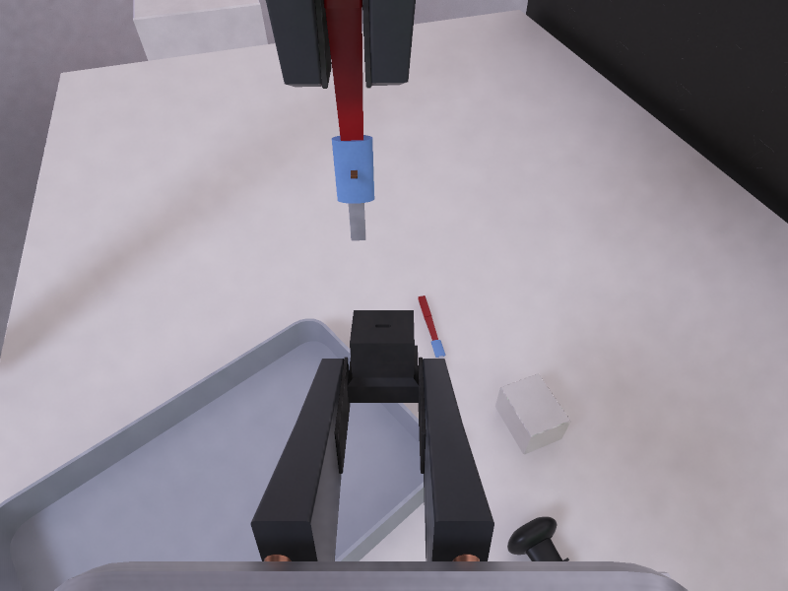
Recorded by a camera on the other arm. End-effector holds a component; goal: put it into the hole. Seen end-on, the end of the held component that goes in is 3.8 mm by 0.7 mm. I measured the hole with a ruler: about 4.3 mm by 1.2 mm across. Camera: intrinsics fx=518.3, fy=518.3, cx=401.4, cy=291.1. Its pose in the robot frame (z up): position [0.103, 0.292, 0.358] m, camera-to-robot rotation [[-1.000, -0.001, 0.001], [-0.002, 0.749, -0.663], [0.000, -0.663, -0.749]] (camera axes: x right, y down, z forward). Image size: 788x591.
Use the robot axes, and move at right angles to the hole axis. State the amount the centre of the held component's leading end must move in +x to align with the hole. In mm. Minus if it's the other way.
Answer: -5.5
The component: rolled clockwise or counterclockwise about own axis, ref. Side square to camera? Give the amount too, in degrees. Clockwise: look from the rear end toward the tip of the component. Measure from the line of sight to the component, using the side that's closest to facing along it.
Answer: Can't tell exactly from this view: probably between 6° clockwise and 22° counterclockwise. I'd look again from closer, or from another side.
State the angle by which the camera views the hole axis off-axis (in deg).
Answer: 50°
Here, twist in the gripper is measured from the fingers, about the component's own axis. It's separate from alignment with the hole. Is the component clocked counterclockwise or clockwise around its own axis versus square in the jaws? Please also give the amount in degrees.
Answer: Can't tell exactly from this view: somewhere between 10° clockwise and 18° counterclockwise. I'd look again from closer, or from another side.
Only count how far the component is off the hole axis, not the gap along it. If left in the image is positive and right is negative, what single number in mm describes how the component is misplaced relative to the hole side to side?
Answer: +5.5 mm
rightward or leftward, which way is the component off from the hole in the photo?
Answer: leftward
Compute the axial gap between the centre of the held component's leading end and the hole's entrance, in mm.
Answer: 28.1 mm
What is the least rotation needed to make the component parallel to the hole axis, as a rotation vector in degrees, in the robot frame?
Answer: [10, 1, 0]
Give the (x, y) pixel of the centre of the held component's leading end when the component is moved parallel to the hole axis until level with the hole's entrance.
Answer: x=363, y=325
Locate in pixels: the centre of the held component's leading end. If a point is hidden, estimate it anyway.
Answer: x=358, y=239
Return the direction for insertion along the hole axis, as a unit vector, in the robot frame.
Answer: [0.00, 0.22, -0.98]
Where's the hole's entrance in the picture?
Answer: x=382, y=325
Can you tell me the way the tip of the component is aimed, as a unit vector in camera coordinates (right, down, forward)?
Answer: [-0.01, 0.70, 0.71]
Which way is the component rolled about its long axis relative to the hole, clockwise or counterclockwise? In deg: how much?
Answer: Can't tell exactly from this view: probably between 8° clockwise and 20° counterclockwise. I'd look again from closer, or from another side.
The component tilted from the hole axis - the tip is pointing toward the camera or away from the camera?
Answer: away
